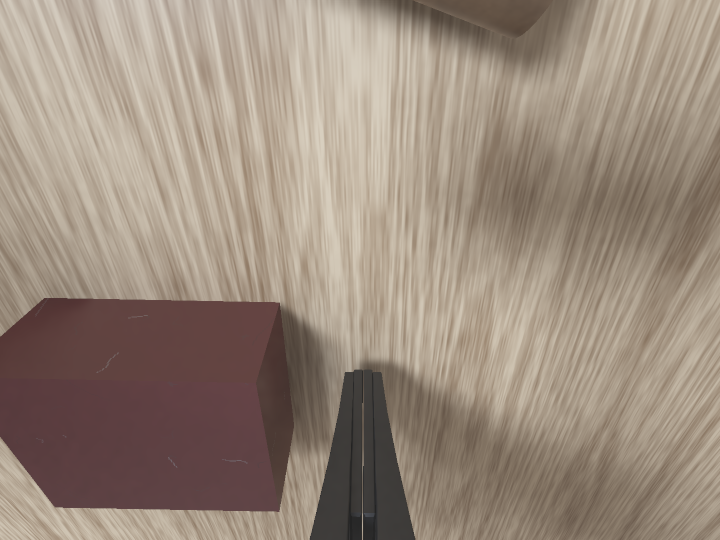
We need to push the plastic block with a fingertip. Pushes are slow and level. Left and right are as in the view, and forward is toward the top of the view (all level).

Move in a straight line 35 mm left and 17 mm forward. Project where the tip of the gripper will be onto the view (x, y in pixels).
[229, 342]

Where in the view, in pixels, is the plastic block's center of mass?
[164, 407]

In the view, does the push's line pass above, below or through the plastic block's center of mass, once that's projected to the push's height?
Above it

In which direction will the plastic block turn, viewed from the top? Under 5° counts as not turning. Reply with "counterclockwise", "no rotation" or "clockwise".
counterclockwise
